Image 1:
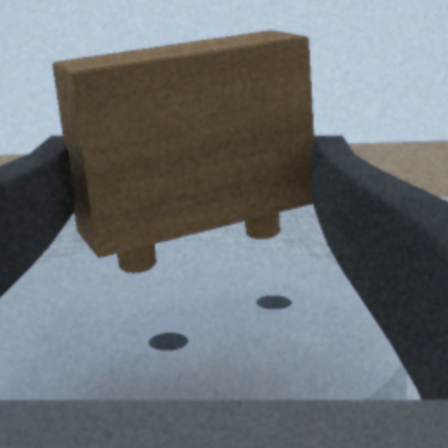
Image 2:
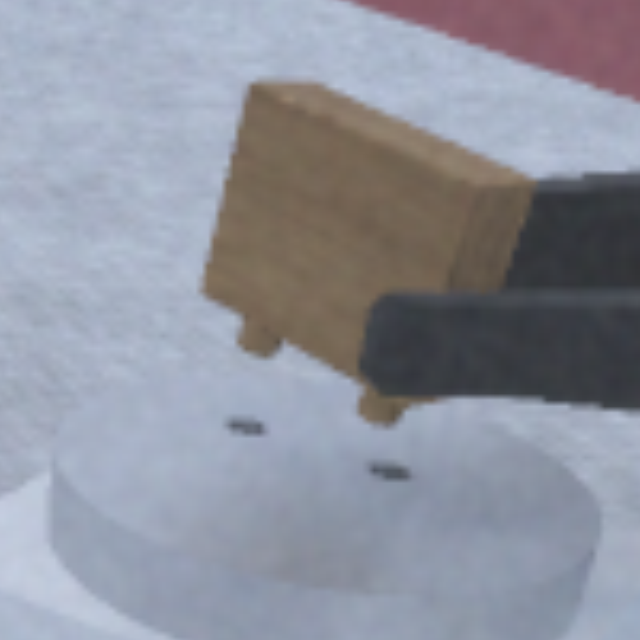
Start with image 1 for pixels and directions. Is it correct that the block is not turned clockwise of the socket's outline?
No
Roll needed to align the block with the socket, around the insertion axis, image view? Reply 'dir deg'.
ccw 16
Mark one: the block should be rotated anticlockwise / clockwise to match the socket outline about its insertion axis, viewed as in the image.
anticlockwise
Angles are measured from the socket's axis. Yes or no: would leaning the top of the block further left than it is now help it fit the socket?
no
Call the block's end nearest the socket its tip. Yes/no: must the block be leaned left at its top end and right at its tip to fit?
no
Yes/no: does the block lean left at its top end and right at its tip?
yes
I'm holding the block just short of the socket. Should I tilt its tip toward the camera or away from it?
Toward the camera.
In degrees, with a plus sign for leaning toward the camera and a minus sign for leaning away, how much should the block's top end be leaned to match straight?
-4°
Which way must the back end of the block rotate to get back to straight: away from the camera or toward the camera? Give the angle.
Away from the camera, 4°
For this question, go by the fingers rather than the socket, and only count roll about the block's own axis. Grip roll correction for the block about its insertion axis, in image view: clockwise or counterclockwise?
clockwise
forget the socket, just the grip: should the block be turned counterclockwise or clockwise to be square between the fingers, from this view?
clockwise
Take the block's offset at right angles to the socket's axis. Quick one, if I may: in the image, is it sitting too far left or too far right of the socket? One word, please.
left
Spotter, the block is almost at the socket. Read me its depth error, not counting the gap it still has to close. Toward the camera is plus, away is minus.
-5 mm
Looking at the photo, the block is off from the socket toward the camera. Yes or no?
No
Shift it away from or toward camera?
Toward
